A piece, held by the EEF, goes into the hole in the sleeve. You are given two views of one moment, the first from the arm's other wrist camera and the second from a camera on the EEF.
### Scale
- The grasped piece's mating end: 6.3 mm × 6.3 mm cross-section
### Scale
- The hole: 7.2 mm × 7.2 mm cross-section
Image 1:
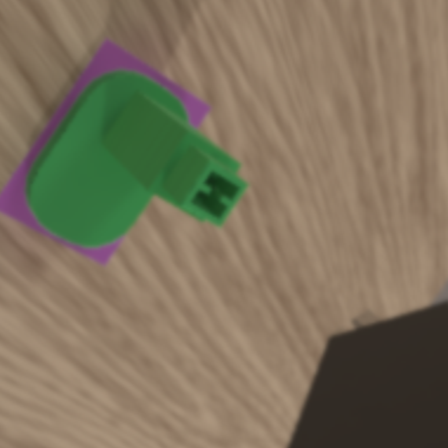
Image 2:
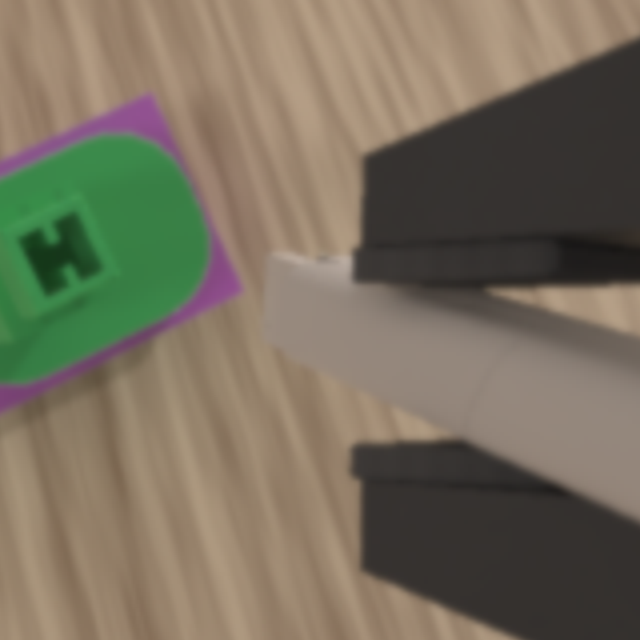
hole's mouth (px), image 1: (215, 195)
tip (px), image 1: (353, 335)
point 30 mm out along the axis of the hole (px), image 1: (282, 253)
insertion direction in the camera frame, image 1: [-0.47, -0.26, 0.85]
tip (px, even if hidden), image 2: (293, 293)
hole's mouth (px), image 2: (61, 254)
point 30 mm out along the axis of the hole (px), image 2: (126, 236)
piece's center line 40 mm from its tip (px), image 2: (577, 398)
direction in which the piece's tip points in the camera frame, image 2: [-0.39, -0.18, 0.91]
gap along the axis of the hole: 66 mm
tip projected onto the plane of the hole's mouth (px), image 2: (97, 314)
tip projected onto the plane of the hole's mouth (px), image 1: (182, 179)
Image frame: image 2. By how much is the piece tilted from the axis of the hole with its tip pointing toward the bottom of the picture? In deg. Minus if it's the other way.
-10
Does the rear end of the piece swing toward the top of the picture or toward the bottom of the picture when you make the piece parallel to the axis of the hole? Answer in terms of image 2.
up
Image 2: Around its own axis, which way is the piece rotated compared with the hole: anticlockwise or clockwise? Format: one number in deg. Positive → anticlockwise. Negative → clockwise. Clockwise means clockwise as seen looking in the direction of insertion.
-27
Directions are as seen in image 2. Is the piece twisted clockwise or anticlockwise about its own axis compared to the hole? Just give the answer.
clockwise
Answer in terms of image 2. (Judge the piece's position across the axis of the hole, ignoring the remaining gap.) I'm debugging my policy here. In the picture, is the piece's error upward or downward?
Downward
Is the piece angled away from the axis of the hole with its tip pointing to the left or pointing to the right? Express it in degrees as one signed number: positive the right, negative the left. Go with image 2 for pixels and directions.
-4
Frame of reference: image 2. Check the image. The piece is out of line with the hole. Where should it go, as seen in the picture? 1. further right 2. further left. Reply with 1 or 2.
2
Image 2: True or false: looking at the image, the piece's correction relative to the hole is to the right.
False
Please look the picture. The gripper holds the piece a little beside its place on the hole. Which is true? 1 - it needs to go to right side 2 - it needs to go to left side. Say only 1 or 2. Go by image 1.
1
